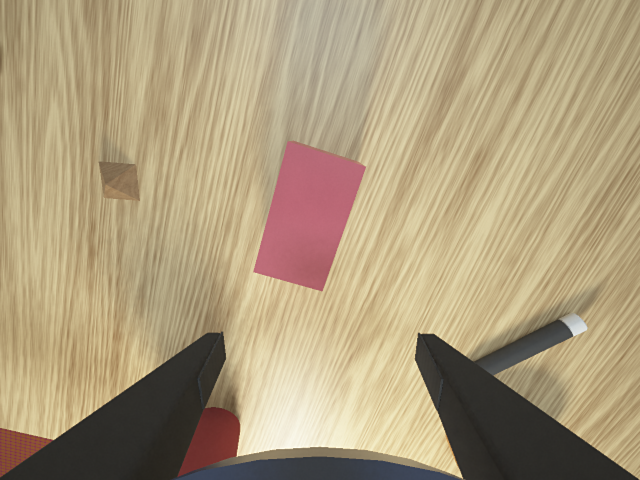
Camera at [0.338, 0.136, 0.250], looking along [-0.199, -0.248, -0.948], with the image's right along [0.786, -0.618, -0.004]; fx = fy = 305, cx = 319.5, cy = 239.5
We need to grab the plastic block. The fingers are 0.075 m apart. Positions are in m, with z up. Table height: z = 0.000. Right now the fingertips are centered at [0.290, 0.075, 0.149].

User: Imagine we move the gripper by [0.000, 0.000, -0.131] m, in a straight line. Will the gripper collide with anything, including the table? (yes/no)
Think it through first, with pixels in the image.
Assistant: Path of the gripper's tip: [320, 345] to [320, 239]
Height above the table: 0.149 m to 0.018 m
After 0.106 m, a finger hits the plastic block at [268, 258].
Answer: yes
